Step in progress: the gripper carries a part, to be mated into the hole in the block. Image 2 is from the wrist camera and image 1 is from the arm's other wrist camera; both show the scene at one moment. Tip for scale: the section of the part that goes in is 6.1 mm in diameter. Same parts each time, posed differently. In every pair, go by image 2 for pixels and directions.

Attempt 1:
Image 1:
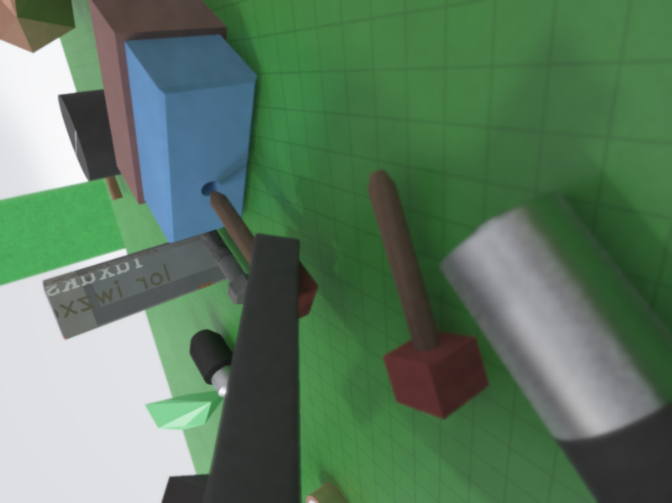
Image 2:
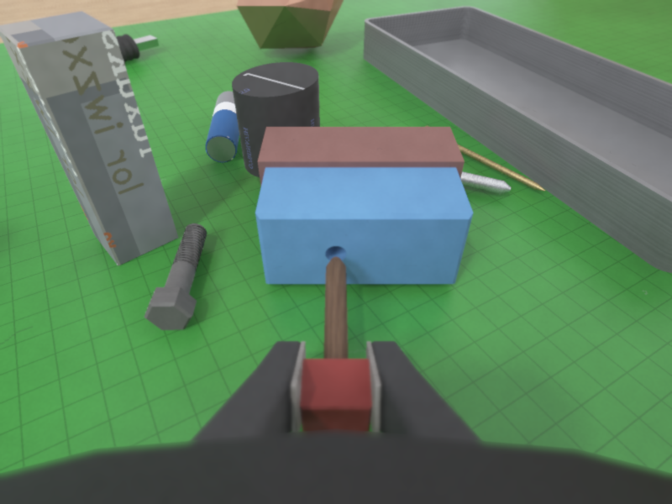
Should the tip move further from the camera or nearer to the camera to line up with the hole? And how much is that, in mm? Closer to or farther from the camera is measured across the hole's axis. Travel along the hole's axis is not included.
0.0 mm
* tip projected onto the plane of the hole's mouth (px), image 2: (336, 254)

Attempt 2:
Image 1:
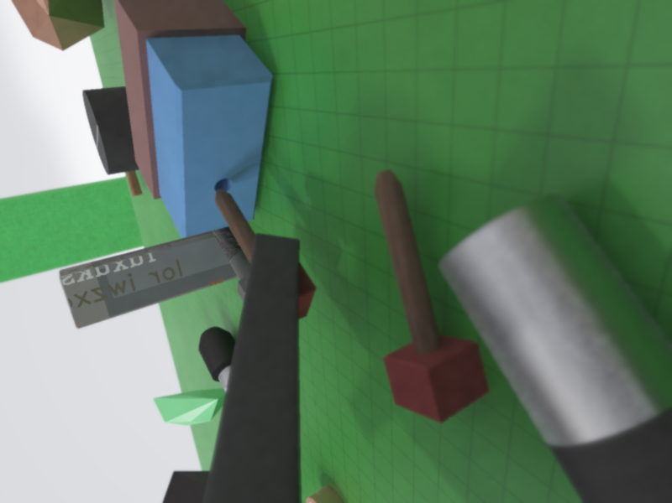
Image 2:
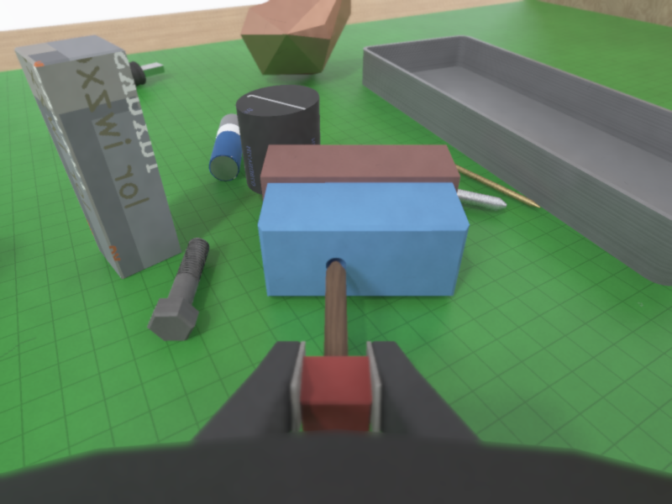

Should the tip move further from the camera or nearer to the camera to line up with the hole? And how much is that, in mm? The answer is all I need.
2.5 mm further
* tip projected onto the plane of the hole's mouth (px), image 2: (335, 259)

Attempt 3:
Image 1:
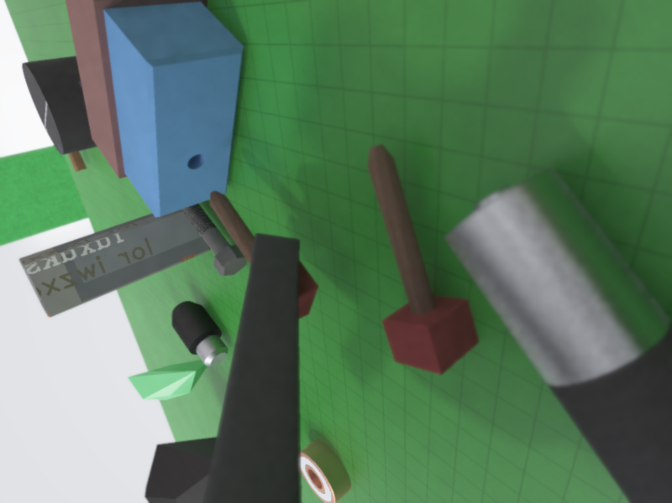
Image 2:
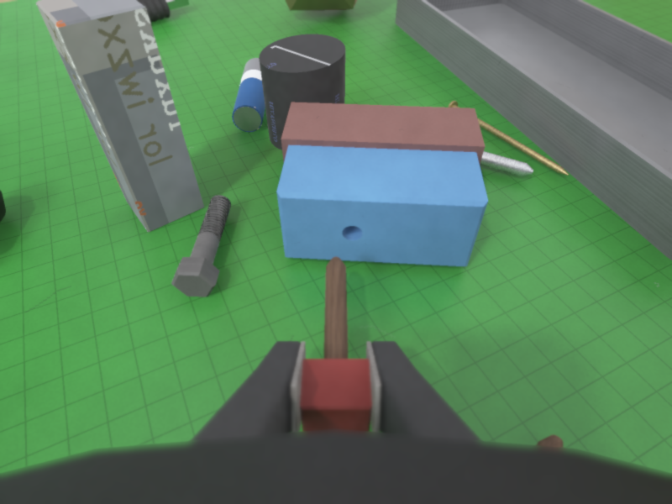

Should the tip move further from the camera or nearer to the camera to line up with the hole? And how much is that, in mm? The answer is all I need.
0.3 mm nearer
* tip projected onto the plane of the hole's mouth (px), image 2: (338, 232)
